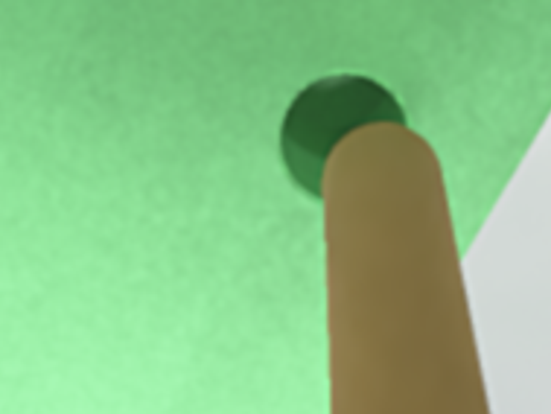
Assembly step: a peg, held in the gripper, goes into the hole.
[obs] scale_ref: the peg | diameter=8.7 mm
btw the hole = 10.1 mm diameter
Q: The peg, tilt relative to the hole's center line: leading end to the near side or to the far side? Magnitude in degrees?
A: 0.2 deg to the far side

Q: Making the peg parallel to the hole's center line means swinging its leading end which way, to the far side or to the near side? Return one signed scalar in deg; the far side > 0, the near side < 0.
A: -0.2

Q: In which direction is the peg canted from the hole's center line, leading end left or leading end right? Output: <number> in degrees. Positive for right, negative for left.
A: +1.1
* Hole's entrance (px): (344, 140)
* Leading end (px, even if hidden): (382, 181)
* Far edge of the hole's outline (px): (354, 203)
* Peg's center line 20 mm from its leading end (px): (394, 282)
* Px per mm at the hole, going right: 12.9
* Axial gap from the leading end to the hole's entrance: 11.4 mm
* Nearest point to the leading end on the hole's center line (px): (351, 188)
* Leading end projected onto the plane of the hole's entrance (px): (374, 133)
